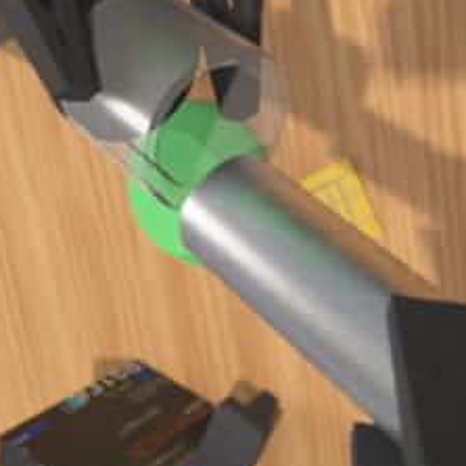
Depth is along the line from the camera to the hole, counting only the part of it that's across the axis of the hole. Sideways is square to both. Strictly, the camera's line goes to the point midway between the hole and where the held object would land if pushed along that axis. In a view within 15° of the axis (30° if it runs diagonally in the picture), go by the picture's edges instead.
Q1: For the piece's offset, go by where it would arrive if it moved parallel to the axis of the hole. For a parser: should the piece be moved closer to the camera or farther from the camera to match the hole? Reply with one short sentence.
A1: It should be moved closer to the camera.

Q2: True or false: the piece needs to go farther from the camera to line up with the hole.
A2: False

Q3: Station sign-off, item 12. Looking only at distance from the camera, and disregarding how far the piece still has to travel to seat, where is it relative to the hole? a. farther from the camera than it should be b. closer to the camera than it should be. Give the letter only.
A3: a

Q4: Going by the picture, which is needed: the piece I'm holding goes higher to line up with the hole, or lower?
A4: higher

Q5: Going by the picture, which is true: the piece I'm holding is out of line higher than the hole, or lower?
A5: lower
